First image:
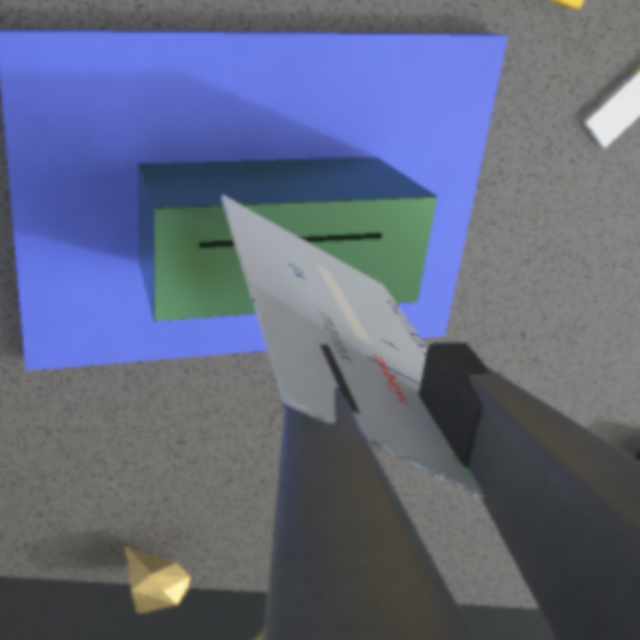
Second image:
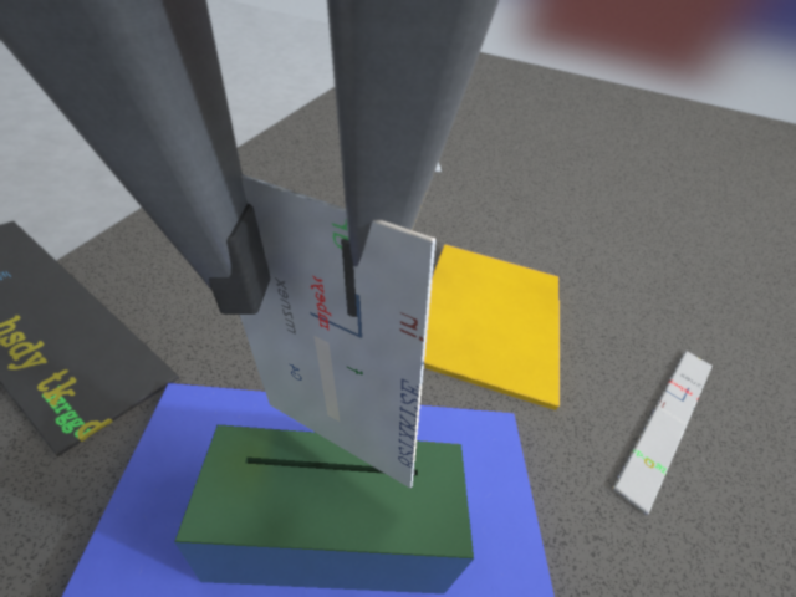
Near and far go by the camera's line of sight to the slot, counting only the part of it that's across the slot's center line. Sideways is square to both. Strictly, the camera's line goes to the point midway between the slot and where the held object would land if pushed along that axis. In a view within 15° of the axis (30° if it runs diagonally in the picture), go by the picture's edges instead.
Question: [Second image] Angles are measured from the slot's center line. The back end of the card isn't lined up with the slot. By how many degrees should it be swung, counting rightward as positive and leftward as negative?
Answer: +6.9°

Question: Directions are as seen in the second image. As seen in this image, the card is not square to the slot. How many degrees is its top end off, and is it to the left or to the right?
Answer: 6.9 degrees, to the left

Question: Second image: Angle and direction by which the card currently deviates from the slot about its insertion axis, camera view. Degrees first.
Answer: 29.8° clockwise

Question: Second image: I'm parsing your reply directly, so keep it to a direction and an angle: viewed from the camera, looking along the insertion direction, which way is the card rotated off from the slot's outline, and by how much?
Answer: clockwise 29.8°

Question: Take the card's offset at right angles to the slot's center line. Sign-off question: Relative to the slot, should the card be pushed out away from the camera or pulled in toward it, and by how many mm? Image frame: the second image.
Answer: In toward the camera, 3.3 mm

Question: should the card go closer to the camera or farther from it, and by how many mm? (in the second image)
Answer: closer to the camera, 3.3 mm

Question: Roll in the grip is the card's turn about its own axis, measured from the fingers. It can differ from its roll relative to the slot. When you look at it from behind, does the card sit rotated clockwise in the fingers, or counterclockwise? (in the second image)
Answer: clockwise

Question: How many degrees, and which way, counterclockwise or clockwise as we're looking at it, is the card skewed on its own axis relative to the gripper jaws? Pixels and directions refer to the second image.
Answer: 29.8 degrees clockwise

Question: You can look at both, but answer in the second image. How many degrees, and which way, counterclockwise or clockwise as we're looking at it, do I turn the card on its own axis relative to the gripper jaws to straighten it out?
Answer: 29.8 degrees counterclockwise
